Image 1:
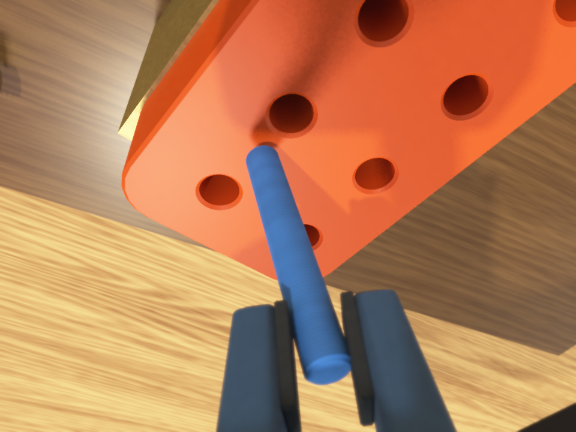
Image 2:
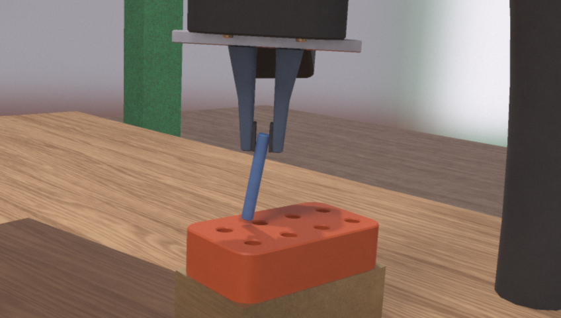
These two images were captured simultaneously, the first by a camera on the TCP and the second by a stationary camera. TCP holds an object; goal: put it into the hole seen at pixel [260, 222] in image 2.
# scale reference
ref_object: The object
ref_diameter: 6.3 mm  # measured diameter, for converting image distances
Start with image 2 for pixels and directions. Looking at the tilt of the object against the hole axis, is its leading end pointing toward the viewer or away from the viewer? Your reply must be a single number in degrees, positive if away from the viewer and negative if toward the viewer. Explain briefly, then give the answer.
If it were straight, the object would be seen about 73° from end-on
It's seen about 72° from end-on
Its back end leans 73 - 72 = 1° toward the viewer, so its leading end points away from the viewer
So: 1
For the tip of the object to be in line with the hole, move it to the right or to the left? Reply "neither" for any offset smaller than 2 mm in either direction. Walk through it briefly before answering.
Leading end at (246, 218), hole at (260, 222)
Gap along the axis ≈ 3.4 mm
Pushed straight in, it lands at (246, 225)
Its miss has a component of 13.4 px to the left
Scale that way ≈ 1.9 px/mm
Offset = 13.4 / 1.9 = 7.1 mm
So: right
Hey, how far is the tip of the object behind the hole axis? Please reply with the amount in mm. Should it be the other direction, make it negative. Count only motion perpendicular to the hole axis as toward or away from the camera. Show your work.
Image 2: leading end at (246, 218), hole at (260, 222)
Image 1: leading end at (261, 158), hole at (291, 116)
Let g be the gap along the axis, d the offset away from image 2's camera, and s the offset to the right in image 2
s ≈ -7.0 mm
In image 2 it looks 1.6 mm out along the axis: 0.96 g + 0.29 d = 1.6
In image 1 it looks 6.9 mm out along the axis: 0.52 g - 0.85 d - 0.05 s = 6.9
Solving: g = 3.4 mm, d = -5.6 mm
So: -5.6
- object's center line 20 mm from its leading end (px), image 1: (284, 229)
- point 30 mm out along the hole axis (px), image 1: (307, 227)
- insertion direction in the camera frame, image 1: [-0.07, -0.67, 0.74]
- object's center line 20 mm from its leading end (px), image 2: (254, 182)
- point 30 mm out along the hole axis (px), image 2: (262, 167)
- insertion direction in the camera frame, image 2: [-0.05, 0.98, 0.20]
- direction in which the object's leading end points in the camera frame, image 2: [-0.20, 0.96, 0.22]
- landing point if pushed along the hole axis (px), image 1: (261, 147)
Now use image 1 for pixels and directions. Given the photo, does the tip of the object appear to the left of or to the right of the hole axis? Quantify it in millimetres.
left, 6.3 mm
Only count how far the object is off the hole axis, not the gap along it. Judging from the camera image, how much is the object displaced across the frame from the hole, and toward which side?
6.3 mm toward the left
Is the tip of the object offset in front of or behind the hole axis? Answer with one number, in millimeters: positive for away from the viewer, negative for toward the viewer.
6.4
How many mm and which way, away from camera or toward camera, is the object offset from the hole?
6.4 mm away from the camera.
